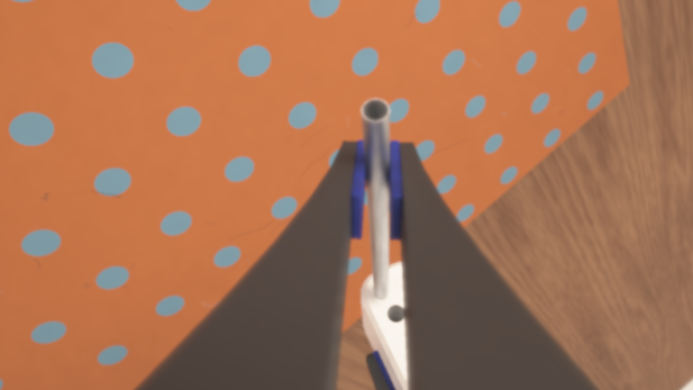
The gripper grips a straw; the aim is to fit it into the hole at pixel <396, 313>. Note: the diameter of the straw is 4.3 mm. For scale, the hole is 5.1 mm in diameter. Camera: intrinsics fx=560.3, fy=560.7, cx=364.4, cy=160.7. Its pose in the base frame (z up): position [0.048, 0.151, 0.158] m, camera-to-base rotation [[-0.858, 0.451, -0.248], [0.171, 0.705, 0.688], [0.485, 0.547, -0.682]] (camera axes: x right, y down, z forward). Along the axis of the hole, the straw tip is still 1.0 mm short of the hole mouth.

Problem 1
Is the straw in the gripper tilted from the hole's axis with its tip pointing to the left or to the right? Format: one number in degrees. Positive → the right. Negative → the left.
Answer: +1

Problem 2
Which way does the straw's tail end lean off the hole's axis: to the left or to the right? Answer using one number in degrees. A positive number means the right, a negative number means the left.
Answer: -1

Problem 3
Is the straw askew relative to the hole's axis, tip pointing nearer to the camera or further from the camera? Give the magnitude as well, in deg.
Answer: 0°

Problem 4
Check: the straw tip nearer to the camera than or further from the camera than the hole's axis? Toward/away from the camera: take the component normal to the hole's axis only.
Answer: further

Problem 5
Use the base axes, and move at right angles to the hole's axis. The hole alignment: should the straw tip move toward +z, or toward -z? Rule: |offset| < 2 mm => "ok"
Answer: +z

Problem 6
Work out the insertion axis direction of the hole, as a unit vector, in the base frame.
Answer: [0.00, 0.96, -0.30]

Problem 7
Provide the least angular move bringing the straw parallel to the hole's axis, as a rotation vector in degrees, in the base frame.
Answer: [0, 0, -1]

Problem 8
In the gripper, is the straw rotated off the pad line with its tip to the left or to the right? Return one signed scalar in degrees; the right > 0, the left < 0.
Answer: +2

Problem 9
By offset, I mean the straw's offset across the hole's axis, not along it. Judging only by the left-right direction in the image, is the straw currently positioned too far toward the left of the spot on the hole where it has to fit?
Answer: Yes

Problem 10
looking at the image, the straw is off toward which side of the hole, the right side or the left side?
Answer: the left side

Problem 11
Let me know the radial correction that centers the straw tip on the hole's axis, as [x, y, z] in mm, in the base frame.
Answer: [-0.5, 2.0, 6.6]

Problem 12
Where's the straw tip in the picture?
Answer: [381, 292]

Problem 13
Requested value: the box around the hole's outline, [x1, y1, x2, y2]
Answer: [387, 304, 405, 322]

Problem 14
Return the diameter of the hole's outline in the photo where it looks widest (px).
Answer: 18

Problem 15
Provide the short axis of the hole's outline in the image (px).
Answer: 18

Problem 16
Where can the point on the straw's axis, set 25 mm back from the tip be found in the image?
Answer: [380, 261]

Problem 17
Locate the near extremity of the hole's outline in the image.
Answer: [395, 322]

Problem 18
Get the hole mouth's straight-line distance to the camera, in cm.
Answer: 16.2 cm

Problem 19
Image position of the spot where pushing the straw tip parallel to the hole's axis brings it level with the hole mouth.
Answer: [381, 293]
